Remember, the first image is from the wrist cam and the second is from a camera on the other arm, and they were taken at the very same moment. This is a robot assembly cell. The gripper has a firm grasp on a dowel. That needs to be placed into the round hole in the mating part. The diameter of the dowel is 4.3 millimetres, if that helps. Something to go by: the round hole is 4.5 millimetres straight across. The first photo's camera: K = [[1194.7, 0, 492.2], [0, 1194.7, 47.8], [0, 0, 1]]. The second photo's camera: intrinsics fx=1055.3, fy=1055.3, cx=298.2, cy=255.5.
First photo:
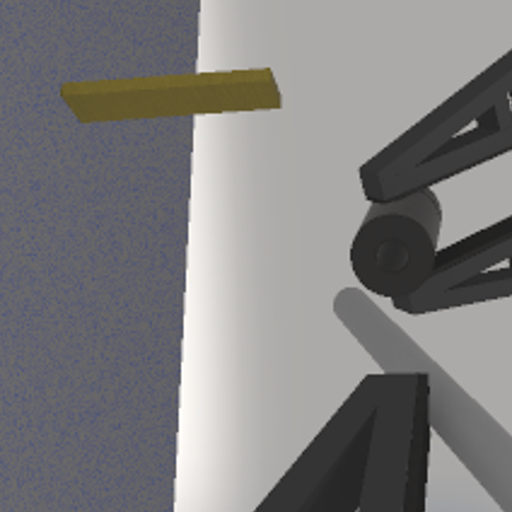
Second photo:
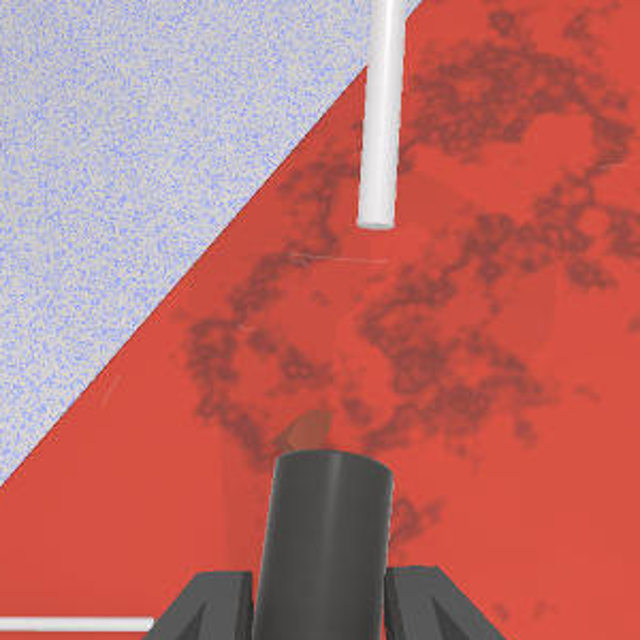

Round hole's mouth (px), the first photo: [392, 256]
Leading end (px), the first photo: [350, 304]
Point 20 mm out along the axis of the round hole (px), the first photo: [380, 291]
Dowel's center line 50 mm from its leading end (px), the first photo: [480, 442]
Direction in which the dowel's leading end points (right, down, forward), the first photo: [-0.32, -0.02, 0.95]
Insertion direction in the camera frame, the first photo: [-0.01, -0.06, 1.00]
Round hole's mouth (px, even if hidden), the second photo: [334, 466]
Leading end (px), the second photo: [375, 226]
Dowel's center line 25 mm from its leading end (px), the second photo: [387, 23]
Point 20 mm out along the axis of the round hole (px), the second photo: [353, 291]
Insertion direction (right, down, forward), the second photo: [-0.12, 0.89, -0.44]
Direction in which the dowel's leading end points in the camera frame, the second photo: [-0.07, 0.99, -0.14]
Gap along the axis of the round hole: 29.8 mm
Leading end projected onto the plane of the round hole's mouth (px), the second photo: [349, 474]
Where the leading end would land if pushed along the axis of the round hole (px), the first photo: [372, 249]

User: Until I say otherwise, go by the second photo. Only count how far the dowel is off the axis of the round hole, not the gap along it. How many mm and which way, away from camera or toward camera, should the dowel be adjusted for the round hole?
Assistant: 2.5 mm toward the camera.

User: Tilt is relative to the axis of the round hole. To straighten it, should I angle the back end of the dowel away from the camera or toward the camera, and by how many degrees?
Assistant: Away from the camera, 18 degrees

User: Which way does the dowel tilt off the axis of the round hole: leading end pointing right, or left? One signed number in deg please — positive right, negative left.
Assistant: 2

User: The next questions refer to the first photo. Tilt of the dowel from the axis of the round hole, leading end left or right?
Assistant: Left

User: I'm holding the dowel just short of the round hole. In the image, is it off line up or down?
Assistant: up

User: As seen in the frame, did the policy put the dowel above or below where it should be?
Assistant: Above
